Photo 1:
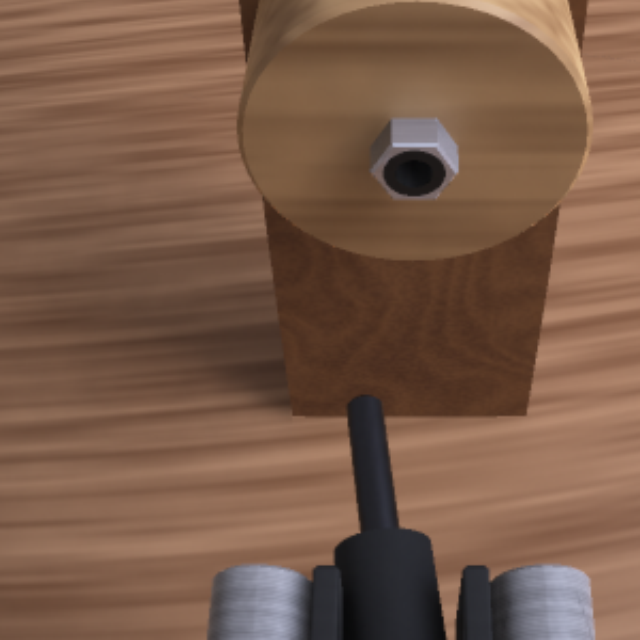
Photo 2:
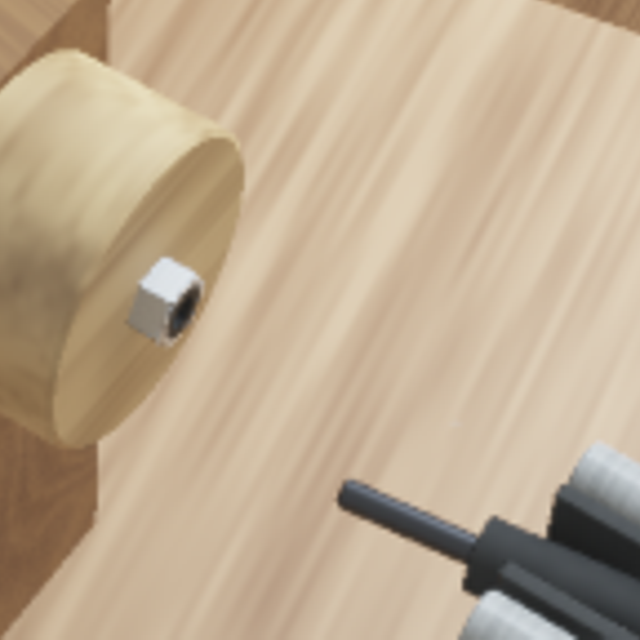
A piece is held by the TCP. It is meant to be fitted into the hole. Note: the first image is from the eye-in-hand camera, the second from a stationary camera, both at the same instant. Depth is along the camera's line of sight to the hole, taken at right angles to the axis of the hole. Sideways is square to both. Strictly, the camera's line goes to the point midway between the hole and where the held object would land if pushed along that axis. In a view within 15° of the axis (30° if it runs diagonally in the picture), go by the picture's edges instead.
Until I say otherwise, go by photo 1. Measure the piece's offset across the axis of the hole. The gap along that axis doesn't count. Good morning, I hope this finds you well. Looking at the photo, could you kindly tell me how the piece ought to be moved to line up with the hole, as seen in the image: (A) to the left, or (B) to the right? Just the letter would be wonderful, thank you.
B
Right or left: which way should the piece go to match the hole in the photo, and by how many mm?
Right, 5.5 mm
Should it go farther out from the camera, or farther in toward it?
Farther in toward the camera, 8.7 mm.
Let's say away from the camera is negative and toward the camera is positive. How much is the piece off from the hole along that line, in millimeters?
-8.7 mm
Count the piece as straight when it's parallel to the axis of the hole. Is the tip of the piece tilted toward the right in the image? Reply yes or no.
no
